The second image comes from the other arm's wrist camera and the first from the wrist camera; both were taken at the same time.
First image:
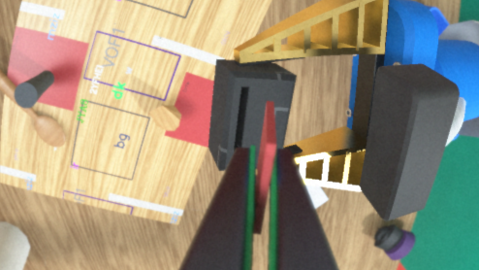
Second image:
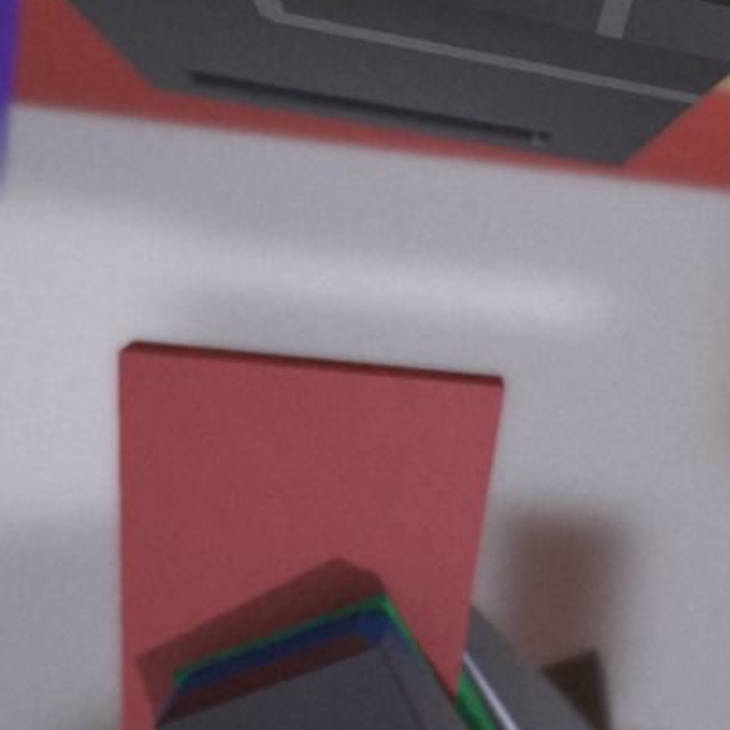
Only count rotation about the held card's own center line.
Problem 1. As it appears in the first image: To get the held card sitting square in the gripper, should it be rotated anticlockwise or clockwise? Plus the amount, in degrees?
Anticlockwise, 6°

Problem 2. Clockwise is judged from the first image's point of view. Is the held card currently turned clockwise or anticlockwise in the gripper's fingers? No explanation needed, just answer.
Clockwise

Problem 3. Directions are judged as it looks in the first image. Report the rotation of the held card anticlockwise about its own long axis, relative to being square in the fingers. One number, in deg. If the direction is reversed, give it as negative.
-6

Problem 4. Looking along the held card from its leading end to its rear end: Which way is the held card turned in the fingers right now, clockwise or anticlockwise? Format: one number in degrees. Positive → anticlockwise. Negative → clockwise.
6
